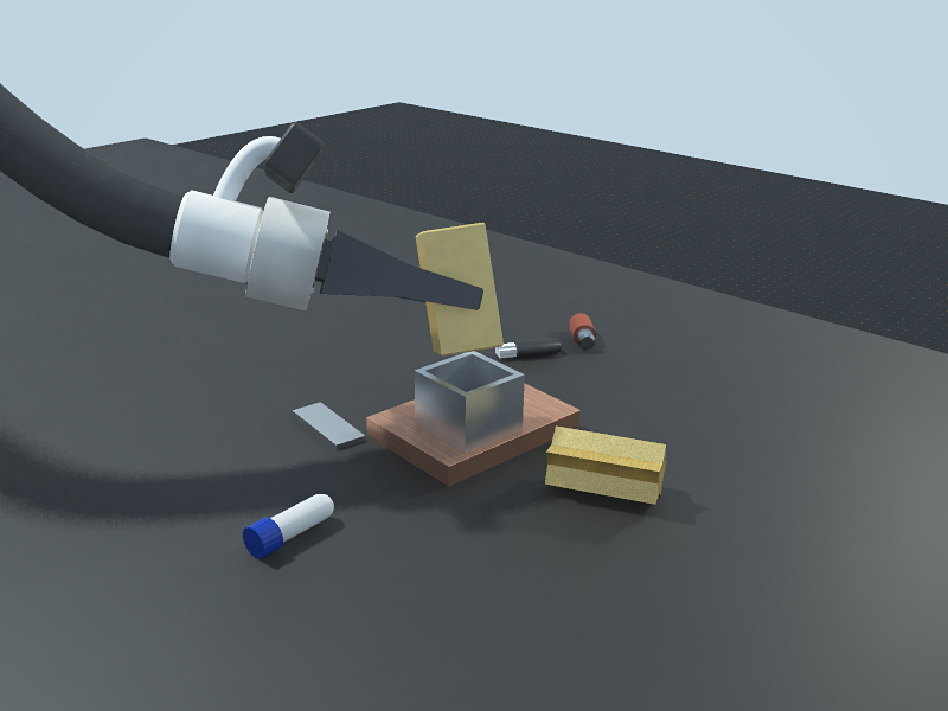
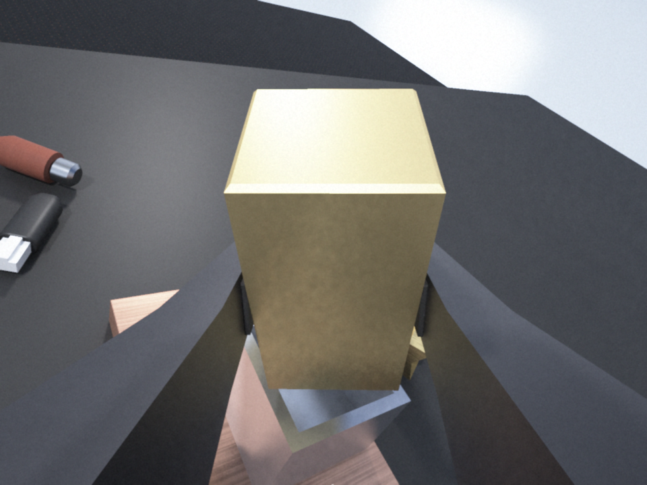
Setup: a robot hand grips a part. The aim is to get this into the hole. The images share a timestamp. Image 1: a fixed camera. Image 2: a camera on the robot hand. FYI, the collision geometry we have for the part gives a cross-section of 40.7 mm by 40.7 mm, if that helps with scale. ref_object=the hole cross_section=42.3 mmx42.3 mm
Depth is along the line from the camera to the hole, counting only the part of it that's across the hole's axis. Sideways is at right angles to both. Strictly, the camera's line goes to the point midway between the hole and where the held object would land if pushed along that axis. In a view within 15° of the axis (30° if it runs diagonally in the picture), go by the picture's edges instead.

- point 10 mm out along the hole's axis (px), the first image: (469, 358)
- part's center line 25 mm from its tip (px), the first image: (462, 312)
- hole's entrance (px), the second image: (321, 360)
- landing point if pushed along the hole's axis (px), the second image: (318, 361)
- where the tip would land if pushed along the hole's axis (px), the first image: (467, 371)
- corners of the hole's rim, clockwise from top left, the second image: (248, 327), (338, 306), (394, 393), (298, 432)
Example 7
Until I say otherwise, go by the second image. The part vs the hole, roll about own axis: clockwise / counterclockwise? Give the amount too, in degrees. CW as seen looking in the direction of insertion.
31 degrees clockwise
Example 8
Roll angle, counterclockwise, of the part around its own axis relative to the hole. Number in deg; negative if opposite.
-31
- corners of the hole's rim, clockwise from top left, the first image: (424, 370), (472, 354), (514, 374), (466, 392)
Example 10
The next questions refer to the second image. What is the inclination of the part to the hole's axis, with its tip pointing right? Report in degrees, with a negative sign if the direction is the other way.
16
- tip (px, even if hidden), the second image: (333, 335)
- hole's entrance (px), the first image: (469, 372)
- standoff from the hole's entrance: 16 mm
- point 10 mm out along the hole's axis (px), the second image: (331, 344)
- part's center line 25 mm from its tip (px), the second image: (333, 290)
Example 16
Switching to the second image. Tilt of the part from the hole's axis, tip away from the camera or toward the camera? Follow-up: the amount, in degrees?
15 degrees away
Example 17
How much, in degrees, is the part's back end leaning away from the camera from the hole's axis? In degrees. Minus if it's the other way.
-15
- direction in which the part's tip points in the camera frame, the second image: [0.01, 0.71, 0.71]
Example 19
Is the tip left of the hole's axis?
yes
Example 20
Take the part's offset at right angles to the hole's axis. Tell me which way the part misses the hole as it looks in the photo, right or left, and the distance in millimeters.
Left, 1 millimeter
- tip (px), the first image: (468, 349)
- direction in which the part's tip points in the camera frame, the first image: [0.15, 0.98, 0.08]
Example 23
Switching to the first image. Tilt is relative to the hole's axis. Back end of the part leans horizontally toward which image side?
Left
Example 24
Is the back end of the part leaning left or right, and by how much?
Left, 10°
